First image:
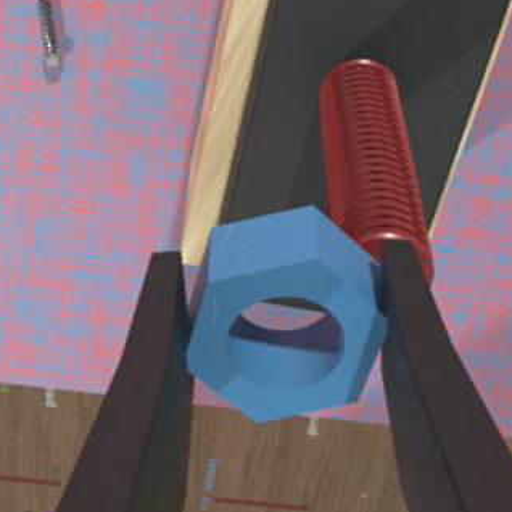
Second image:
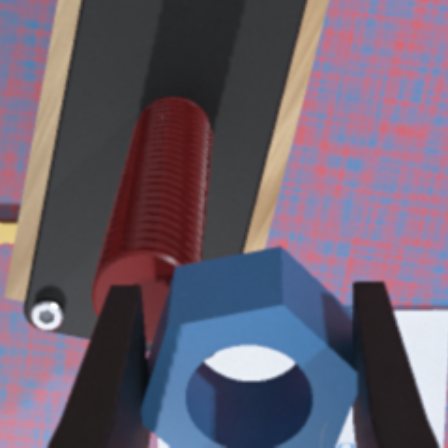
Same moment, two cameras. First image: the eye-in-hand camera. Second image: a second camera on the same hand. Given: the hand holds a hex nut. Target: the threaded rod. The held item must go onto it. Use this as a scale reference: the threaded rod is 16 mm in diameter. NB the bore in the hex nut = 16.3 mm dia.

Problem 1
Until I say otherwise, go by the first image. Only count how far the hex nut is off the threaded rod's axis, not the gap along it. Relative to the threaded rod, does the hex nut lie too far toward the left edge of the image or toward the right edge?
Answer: It lies too far toward the left edge.
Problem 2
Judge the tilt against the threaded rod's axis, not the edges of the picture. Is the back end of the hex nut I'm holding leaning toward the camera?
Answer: Yes.
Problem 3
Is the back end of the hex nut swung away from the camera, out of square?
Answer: No
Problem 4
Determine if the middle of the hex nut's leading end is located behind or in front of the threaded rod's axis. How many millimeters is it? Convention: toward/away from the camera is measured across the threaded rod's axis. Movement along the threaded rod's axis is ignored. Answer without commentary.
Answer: 3 mm in front
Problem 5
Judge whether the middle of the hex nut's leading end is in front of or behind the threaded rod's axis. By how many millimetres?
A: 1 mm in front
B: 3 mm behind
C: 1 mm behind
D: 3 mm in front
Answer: D
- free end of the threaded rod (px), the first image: x=384, y=276
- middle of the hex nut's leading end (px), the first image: x=283, y=286
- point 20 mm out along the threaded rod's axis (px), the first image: x=396, y=364
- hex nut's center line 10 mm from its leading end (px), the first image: x=285, y=328
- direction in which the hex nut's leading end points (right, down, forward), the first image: [-0.03, -0.52, 0.86]
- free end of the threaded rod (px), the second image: x=144, y=299
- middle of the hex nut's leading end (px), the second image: x=250, y=332
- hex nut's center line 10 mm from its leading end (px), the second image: x=249, y=380
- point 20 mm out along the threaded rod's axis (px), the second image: x=128, y=390
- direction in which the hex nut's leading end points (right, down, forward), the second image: [0.03, -0.31, 0.95]
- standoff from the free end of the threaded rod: 5 mm
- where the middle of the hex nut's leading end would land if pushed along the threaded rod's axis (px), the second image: x=250, y=312
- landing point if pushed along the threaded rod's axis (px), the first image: x=283, y=266
